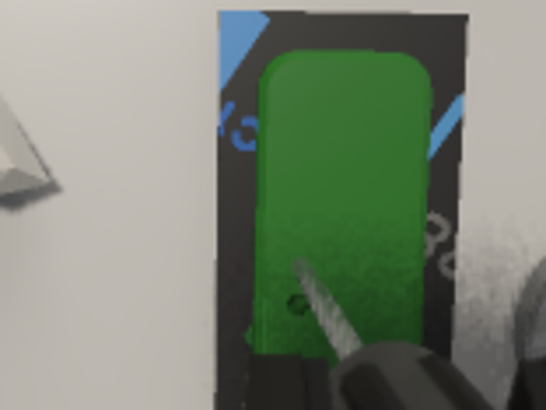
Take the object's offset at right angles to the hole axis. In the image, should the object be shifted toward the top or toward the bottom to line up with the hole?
Toward the bottom
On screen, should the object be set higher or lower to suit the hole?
lower
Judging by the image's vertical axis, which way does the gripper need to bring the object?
Down
